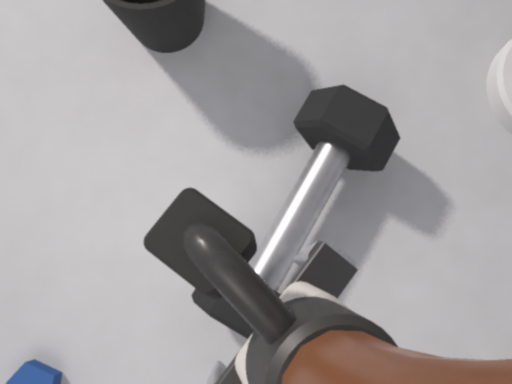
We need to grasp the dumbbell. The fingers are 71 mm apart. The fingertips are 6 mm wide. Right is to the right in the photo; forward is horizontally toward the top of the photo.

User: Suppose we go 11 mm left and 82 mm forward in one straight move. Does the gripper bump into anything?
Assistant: Yes
